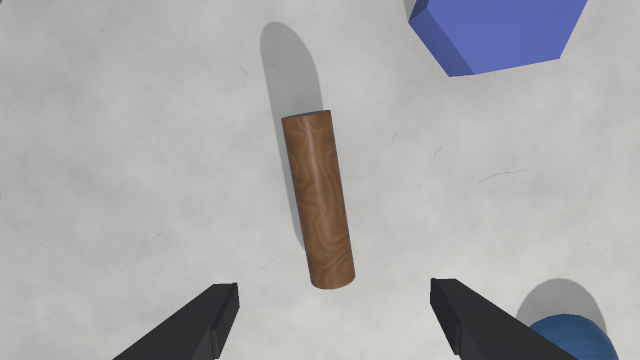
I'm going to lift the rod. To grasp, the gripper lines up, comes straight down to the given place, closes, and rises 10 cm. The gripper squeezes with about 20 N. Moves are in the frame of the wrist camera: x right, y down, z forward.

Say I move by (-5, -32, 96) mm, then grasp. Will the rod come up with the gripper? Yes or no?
No
